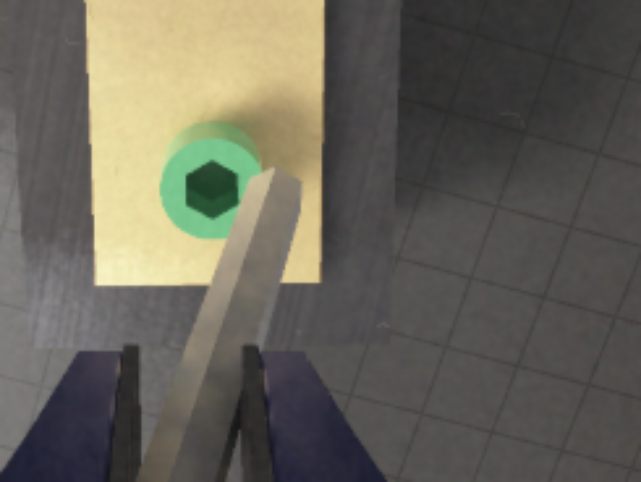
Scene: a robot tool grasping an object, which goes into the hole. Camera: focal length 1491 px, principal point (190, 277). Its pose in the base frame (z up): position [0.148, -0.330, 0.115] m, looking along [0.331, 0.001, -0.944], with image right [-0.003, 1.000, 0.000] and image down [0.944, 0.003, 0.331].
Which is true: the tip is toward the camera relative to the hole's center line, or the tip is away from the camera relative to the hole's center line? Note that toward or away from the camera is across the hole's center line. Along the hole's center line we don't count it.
toward
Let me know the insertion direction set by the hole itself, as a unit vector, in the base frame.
[0.00, 0.00, -1.00]
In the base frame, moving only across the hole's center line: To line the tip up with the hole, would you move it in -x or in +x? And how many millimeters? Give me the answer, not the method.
+x, 3.8 mm
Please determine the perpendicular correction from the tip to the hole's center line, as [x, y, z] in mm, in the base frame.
[3.8, -7.0, 0.0]
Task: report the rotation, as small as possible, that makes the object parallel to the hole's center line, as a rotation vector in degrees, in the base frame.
[-10, -6, 0]
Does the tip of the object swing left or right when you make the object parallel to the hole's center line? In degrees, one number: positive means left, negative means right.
10.4
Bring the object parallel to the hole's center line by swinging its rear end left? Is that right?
no
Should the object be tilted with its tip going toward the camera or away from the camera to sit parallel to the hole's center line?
away
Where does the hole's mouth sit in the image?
(212, 190)
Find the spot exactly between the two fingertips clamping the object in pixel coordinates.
(190, 401)
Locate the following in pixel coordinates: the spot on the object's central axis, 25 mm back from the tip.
(245, 285)
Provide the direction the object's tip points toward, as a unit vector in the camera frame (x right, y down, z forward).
[0.17, -0.42, 0.89]
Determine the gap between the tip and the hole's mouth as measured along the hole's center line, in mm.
14.1 mm
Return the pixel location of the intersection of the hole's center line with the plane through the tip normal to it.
(214, 224)
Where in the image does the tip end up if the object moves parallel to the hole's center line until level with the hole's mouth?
(269, 160)
